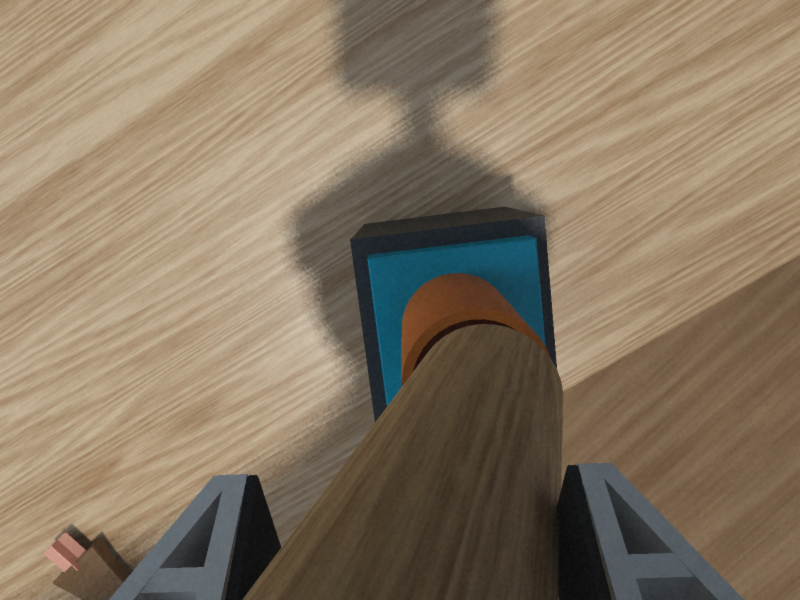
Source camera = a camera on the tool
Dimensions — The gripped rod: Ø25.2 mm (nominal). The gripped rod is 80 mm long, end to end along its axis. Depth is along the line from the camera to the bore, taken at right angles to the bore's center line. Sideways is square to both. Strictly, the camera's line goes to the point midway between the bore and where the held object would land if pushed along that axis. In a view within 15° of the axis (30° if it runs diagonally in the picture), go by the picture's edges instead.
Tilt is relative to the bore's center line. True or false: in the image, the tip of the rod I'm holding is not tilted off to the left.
True
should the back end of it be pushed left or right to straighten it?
right
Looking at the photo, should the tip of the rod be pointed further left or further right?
It should be pointed further left.
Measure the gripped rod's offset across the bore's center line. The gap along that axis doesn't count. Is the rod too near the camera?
Yes
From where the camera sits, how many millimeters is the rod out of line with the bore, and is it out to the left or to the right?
1 mm, to the right
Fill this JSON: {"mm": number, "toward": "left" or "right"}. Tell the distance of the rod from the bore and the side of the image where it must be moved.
{"mm": 1, "toward": "left"}
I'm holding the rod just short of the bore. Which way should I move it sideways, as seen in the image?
Left.
